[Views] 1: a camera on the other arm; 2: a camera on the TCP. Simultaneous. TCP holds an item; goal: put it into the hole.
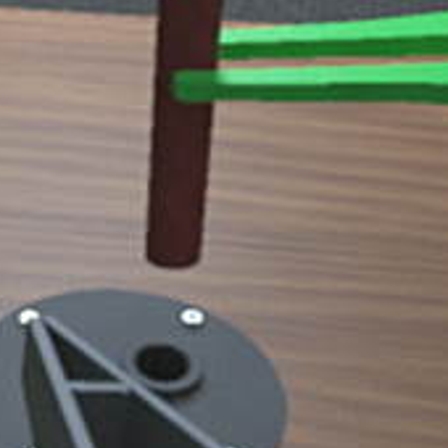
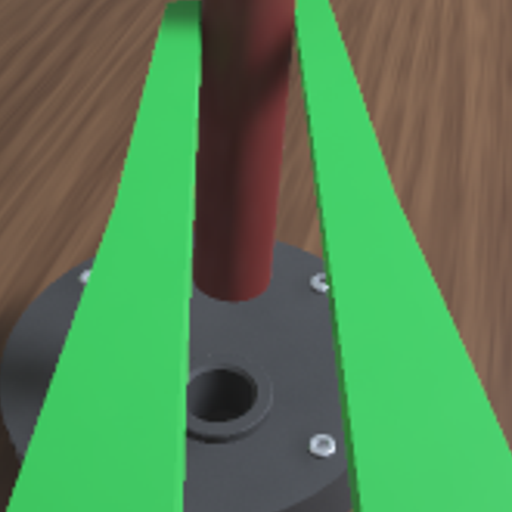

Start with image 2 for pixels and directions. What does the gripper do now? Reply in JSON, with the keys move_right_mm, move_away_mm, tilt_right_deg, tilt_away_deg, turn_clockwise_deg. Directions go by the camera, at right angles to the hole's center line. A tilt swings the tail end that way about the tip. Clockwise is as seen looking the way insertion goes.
{"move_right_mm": -4.8, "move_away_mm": -0.3, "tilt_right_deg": -6, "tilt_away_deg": -3, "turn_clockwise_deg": 0}

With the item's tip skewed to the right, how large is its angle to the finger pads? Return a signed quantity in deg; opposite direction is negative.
-5
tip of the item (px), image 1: [172, 255]
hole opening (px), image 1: [162, 362]
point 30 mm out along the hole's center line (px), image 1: [175, 283]
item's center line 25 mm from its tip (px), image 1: [178, 175]
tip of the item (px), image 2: [231, 275]
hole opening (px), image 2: [218, 392]
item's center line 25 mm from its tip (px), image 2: [238, 172]
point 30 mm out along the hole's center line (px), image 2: [209, 301]
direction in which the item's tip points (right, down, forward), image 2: [-0.06, 0.90, 0.43]
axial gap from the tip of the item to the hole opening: 36.4 mm
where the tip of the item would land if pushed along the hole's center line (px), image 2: [239, 389]
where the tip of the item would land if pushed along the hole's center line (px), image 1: [156, 352]

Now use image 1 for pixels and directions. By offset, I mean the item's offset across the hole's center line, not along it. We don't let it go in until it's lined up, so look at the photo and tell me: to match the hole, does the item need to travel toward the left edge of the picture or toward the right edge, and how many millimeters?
Toward the right edge, 2.1 mm

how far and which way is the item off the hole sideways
2.1 mm left
